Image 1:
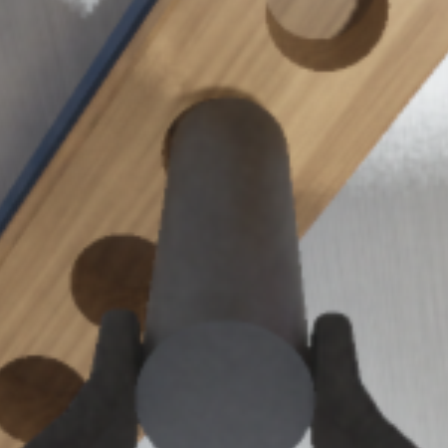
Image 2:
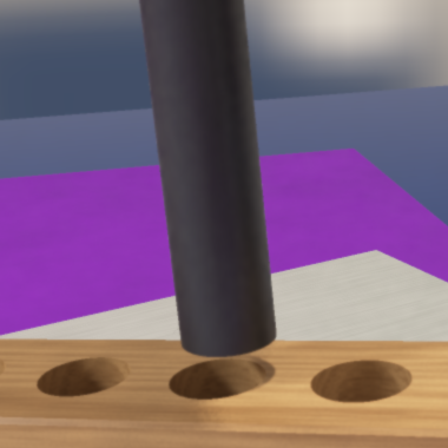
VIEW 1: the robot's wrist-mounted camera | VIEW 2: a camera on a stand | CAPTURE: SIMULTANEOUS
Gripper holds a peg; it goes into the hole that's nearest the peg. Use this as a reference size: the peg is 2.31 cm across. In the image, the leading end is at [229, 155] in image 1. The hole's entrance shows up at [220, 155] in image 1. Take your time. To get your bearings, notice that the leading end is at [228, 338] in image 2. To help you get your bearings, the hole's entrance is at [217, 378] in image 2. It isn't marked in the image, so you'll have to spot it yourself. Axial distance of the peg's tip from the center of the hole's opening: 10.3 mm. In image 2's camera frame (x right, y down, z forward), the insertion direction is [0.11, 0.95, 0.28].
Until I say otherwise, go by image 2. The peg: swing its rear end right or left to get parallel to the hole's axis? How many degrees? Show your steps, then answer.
Leading end at [228, 338]
50 mm back along its center line: [206, 135]
If it were straight, that would be at [203, 135]
The difference has a component of 3.1 px right
At about 4.37 px/mm, that's 3.1 / 4.37 = 0.7 mm
Its rear end leans asin(0.7 / 50) = 1° that way, so its leading end points left
Final answer: Left, 1°
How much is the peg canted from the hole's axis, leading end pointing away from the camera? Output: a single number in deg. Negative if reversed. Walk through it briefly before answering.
Leading end at [228, 338]
50 mm back along its center line: [206, 135]
If it were straight, that would be at [203, 135]
The difference has a component of 0.2 px farther from the camera
At about 0.87 px/mm, that's 0.2 / 0.87 = 0.2 mm
Its rear end leans asin(0.2 / 50) = 0° that way
Final answer: 0
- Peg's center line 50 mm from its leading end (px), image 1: [227, 255]
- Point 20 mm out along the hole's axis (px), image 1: [219, 191]
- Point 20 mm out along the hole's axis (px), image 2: [207, 301]
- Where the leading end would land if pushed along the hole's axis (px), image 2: [233, 377]
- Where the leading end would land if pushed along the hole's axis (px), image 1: [229, 138]
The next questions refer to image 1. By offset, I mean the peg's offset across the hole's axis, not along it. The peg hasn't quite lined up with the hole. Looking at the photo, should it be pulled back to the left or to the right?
It should be pulled back to the left.
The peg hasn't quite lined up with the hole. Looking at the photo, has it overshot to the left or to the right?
It has overshot to the right.
